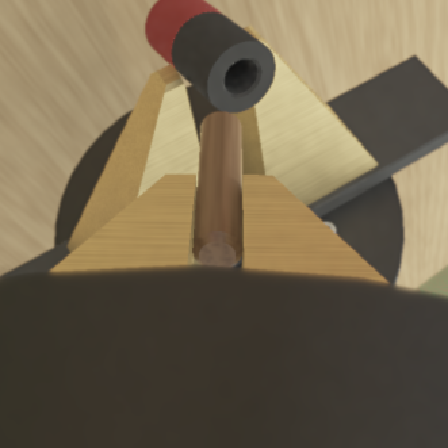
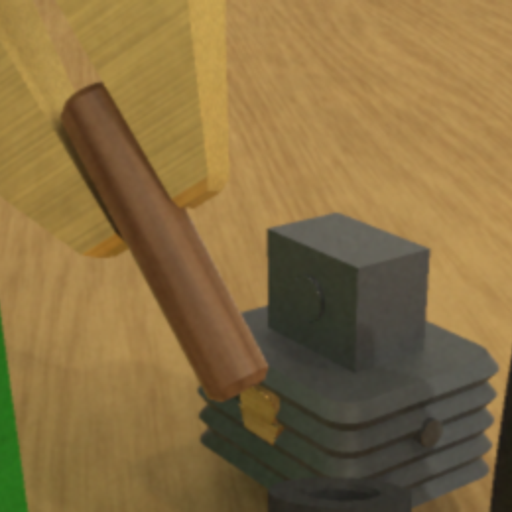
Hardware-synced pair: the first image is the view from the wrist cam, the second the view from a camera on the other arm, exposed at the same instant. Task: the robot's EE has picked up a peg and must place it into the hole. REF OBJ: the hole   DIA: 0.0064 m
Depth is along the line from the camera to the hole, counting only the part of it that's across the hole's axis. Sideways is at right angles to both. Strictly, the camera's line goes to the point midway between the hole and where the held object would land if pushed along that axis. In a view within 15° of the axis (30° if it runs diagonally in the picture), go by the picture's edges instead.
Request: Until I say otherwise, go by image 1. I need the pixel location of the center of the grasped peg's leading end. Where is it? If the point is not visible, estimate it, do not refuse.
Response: [221, 125]
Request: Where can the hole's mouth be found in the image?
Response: [242, 77]
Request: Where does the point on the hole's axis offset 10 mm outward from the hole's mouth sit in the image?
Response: [275, 105]
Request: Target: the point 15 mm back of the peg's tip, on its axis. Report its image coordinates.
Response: [219, 185]
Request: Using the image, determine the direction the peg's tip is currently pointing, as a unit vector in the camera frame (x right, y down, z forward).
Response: [0.01, -0.52, 0.85]
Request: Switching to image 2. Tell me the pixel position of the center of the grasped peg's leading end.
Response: [242, 390]
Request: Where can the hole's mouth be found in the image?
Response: [340, 491]
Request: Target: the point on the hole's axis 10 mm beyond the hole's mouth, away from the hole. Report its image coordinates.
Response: [343, 381]
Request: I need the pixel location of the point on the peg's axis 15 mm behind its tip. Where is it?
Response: [162, 239]
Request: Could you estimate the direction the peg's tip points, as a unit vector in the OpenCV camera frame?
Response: [0.46, 0.88, 0.07]
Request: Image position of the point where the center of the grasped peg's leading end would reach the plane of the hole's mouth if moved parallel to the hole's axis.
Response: [241, 487]
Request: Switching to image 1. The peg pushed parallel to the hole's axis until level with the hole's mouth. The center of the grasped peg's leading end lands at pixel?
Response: [194, 99]
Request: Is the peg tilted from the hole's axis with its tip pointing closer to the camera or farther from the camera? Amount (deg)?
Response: 20.5° farther
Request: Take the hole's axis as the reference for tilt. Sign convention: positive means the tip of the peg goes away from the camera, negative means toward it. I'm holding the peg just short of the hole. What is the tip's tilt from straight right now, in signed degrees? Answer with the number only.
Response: 20.5
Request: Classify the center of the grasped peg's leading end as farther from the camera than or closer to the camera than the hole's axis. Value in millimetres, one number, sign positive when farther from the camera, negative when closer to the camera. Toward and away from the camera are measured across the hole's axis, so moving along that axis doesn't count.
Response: -5
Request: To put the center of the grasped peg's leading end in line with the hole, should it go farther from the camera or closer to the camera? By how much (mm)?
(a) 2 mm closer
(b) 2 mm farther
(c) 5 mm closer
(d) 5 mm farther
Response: d
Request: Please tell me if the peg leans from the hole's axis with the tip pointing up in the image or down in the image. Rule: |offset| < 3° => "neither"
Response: up
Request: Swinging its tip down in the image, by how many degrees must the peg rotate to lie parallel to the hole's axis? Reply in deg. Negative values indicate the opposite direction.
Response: 22.8
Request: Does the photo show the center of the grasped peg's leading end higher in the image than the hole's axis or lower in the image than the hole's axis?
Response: lower
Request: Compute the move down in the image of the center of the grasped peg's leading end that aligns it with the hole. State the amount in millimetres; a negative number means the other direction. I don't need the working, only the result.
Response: -8
